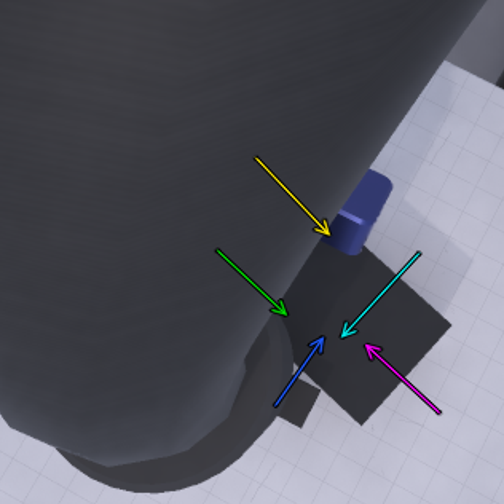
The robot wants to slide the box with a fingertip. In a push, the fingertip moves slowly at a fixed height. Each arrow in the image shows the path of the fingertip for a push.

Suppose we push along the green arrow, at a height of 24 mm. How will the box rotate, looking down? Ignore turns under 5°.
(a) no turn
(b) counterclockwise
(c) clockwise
b
